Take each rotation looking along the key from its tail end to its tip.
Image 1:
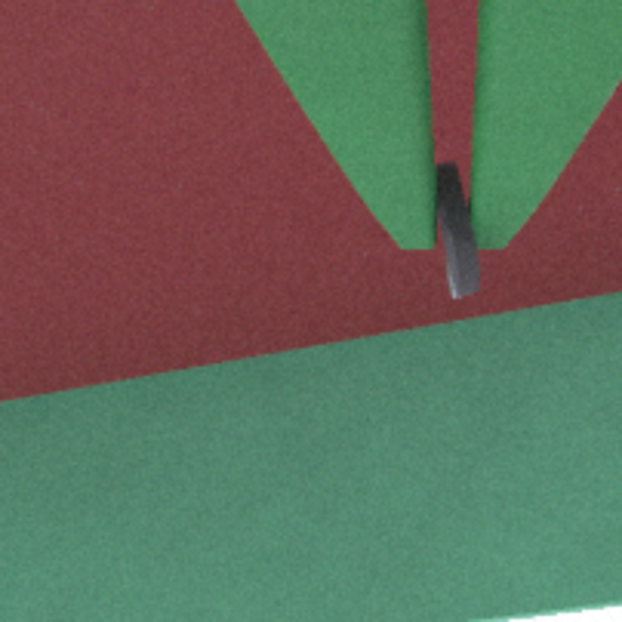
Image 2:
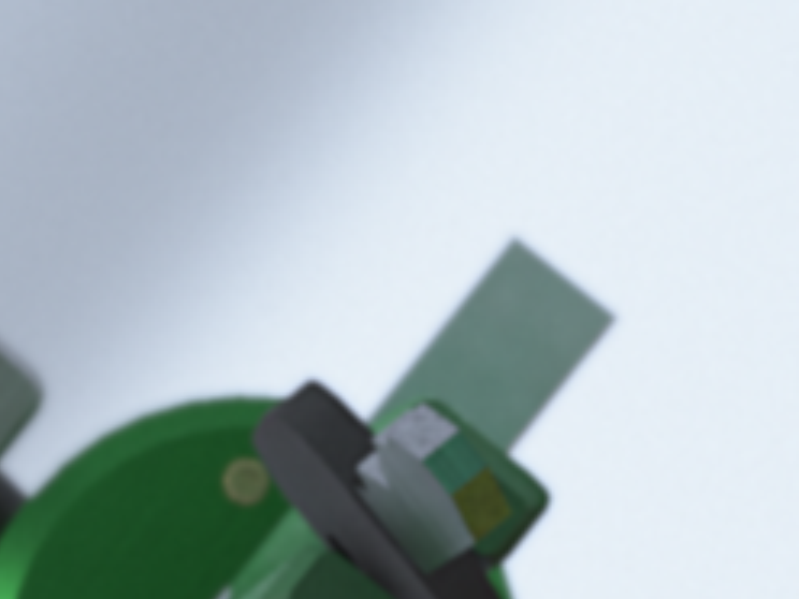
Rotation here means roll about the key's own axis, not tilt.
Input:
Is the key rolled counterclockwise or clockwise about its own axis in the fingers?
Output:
counterclockwise
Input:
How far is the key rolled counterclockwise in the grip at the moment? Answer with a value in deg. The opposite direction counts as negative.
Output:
12.5
